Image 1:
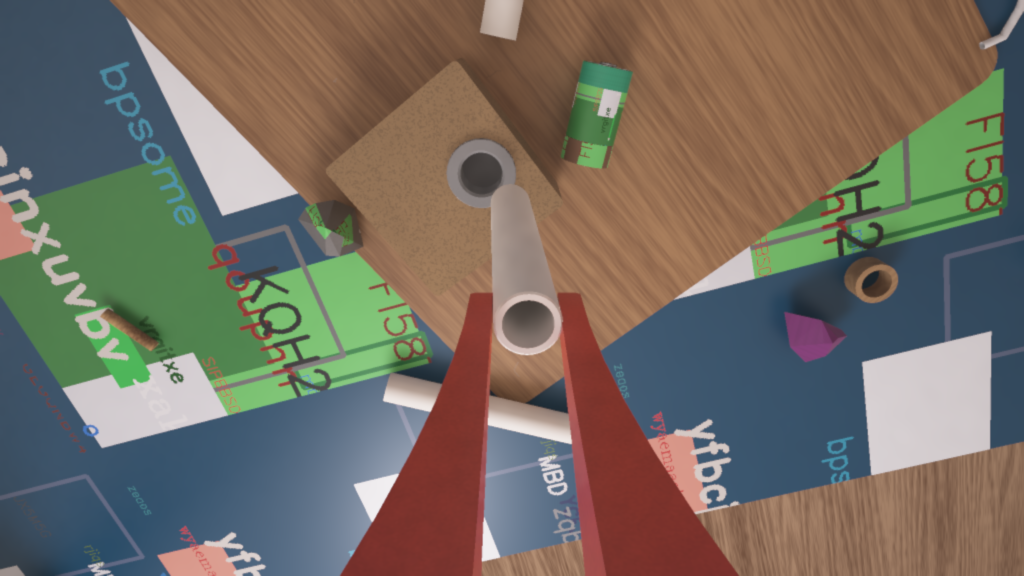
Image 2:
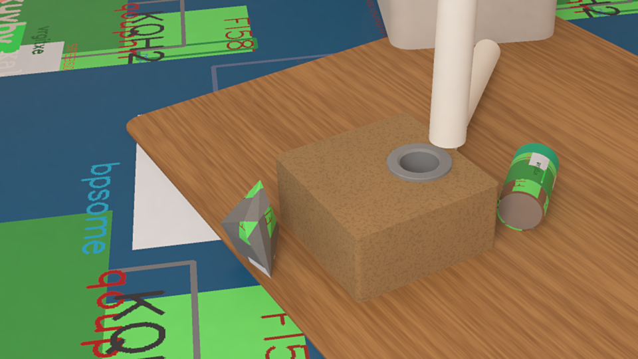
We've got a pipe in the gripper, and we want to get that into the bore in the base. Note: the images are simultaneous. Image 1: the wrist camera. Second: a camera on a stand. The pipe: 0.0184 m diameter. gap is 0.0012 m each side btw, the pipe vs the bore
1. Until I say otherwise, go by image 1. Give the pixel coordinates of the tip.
[510, 203]
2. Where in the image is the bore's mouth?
[481, 174]
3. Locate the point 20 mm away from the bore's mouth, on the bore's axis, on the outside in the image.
[479, 183]
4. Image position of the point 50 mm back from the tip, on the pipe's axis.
[514, 233]
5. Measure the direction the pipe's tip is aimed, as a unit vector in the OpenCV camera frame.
[-0.04, -0.36, 0.93]
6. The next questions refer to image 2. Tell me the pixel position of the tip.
[447, 138]
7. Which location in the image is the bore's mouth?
[419, 160]
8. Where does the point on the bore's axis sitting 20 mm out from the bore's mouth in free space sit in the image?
[419, 127]
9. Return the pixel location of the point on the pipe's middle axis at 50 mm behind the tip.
[454, 48]
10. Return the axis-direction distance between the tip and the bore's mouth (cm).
2.00 cm
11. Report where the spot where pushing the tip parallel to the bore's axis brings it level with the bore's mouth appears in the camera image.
[446, 171]
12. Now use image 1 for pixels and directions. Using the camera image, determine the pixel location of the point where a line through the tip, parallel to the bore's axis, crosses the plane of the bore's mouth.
[510, 193]
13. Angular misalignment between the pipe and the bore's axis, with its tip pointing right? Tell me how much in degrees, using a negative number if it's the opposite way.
-2
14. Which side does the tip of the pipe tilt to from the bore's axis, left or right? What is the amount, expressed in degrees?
Left, 2°
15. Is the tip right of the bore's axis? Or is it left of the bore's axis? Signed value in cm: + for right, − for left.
1.43
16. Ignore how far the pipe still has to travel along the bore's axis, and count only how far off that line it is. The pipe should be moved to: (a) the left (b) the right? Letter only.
a
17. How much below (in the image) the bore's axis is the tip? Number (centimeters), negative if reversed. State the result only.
0.96
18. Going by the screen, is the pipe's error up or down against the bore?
The error is down on the screen.
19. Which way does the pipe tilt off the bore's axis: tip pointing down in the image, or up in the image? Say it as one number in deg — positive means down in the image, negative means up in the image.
1
